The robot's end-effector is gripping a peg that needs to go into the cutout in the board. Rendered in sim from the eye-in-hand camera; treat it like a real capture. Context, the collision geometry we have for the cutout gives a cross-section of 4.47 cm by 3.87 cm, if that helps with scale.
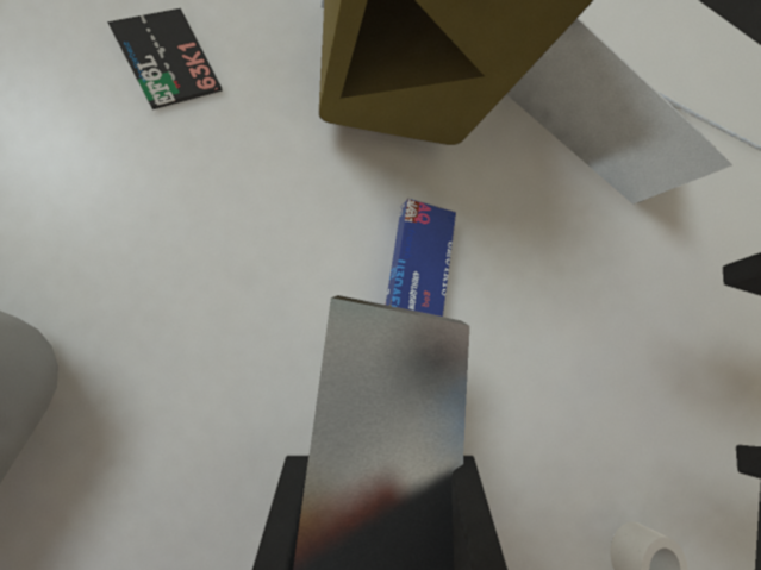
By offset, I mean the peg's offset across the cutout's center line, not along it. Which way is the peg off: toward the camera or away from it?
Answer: Away from the camera, 12 mm.
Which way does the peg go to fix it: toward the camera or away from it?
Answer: Toward the camera, 12 mm.
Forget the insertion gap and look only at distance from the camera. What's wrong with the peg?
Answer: Too far from the camera.
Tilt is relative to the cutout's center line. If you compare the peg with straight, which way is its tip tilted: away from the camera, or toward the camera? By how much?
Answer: Away from the camera, 3 degrees
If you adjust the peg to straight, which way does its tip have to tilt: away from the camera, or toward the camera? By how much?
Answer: Toward the camera, 3 degrees
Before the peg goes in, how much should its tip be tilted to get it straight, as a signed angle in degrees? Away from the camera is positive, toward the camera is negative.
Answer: -3°
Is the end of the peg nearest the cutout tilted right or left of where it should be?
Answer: right
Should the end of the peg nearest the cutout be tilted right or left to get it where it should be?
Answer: left
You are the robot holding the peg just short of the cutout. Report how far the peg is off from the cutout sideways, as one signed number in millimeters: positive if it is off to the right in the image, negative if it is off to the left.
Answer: -4 mm
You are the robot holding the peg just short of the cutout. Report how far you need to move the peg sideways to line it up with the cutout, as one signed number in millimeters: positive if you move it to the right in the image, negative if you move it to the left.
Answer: +4 mm
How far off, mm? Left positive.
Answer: 4 mm
